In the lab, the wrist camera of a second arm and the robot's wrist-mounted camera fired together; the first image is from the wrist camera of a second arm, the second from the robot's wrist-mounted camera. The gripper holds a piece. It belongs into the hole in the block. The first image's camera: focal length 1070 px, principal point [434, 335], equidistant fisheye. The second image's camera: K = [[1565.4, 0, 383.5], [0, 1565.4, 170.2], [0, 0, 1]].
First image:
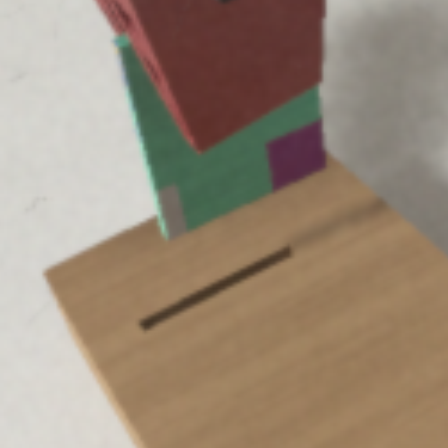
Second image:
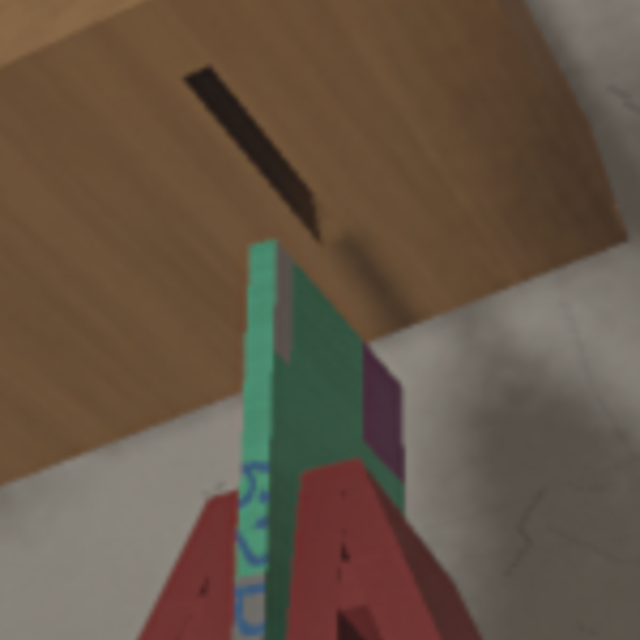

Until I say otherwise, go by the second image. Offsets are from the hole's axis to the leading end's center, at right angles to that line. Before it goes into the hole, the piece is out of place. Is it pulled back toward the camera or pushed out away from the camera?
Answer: Pushed out
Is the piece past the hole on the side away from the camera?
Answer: Yes
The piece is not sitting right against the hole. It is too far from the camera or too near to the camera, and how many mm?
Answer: Too far from the camera, by 6.7 mm.
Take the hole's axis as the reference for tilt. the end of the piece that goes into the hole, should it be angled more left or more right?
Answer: left
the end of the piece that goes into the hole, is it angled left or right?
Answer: right
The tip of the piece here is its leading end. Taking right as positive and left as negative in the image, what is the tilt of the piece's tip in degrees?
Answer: 9°
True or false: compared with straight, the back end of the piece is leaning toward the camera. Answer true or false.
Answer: false
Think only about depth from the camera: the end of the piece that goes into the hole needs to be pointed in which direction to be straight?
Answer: Away from the camera
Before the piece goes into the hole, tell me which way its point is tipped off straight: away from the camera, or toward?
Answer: Toward
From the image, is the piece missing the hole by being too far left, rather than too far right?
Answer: No
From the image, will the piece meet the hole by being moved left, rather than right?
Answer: Yes
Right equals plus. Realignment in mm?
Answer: -2.8 mm
